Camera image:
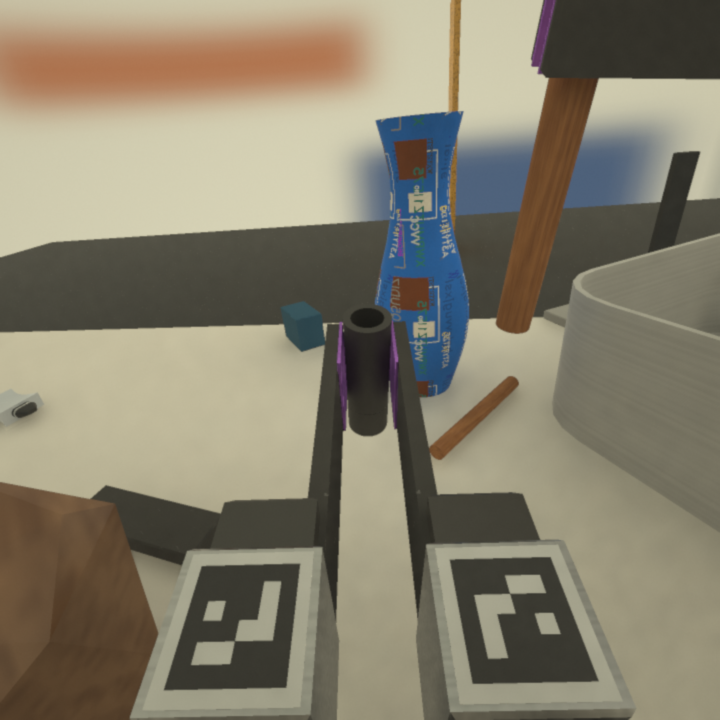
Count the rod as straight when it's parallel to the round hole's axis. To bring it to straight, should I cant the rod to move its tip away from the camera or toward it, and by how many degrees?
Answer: Tip away from the camera, 6°
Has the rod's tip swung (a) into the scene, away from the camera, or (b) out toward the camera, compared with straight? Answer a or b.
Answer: b
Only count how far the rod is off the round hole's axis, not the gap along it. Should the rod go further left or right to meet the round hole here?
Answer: left
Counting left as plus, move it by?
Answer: 33.1 mm
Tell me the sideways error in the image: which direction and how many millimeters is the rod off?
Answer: Right, 33.1 mm
